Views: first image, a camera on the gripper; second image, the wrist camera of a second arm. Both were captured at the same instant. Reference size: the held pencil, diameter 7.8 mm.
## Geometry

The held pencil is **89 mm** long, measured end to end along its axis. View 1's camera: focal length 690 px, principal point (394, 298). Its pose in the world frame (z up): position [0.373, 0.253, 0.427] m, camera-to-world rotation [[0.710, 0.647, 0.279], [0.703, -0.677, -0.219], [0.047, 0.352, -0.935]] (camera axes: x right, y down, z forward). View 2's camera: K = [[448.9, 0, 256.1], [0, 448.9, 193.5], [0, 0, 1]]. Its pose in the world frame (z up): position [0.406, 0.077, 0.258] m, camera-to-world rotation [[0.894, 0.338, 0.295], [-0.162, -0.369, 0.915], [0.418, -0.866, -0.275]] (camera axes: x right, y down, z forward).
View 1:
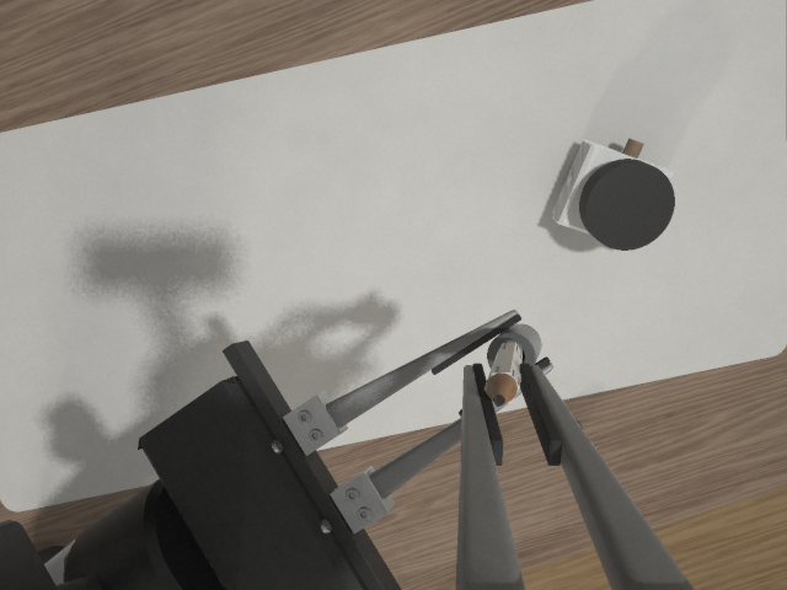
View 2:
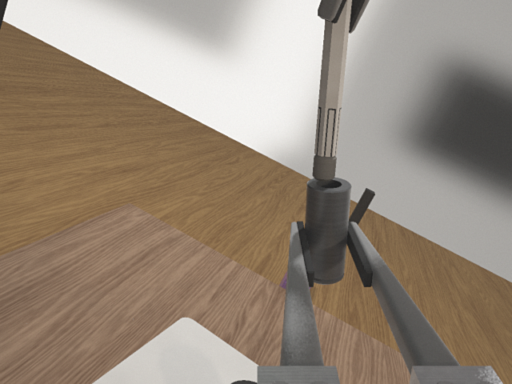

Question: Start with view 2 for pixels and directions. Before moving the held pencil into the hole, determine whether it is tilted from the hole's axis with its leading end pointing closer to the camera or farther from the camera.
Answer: closer
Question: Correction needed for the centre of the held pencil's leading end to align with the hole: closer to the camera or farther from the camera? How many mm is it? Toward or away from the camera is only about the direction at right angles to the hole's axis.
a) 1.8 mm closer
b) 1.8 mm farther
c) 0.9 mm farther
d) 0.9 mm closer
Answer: d
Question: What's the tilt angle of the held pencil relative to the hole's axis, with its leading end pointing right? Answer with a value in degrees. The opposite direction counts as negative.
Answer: -2
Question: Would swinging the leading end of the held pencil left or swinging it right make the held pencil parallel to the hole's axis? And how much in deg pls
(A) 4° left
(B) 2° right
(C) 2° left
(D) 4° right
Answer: B
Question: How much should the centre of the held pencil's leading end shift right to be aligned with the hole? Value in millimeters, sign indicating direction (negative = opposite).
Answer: 2.1
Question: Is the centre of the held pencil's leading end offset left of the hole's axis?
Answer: yes
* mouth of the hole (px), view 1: (511, 356)
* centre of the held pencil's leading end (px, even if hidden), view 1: (510, 350)
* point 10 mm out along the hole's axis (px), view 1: (507, 360)
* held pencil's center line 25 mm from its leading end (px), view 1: (508, 360)
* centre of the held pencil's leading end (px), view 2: (323, 178)
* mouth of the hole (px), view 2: (329, 183)
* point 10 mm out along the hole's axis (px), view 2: (330, 156)
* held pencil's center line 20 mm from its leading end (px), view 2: (328, 122)
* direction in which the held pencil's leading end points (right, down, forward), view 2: [-0.04, 0.95, 0.32]
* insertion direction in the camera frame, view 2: [0.00, 0.93, 0.37]
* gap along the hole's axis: 1.3 mm
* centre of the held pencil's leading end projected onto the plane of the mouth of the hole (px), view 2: (323, 182)
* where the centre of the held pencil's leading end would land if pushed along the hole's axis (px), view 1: (510, 349)
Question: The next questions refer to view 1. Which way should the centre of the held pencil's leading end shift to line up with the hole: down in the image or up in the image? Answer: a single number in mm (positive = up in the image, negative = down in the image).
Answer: -2.2
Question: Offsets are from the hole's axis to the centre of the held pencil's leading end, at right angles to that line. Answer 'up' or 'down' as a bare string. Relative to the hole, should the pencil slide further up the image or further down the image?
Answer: down
